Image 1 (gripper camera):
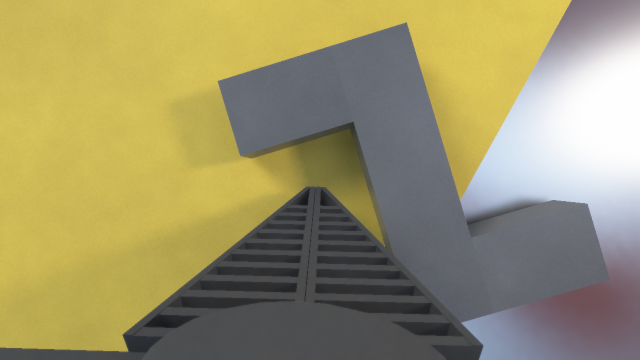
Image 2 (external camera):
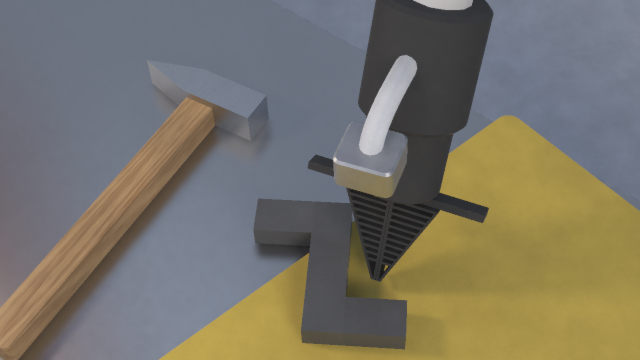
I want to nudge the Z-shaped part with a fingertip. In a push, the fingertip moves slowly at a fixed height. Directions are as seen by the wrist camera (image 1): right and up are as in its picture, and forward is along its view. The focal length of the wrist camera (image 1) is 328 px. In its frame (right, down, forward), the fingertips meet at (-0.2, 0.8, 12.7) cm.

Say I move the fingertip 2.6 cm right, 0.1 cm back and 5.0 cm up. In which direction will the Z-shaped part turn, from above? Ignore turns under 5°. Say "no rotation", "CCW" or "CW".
CW

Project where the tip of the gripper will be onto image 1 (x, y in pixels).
(384, 70)

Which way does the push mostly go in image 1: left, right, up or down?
up

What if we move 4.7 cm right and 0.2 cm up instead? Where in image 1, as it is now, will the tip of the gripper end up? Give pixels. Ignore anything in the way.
(436, 197)

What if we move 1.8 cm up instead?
(315, 153)

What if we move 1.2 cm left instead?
(284, 201)
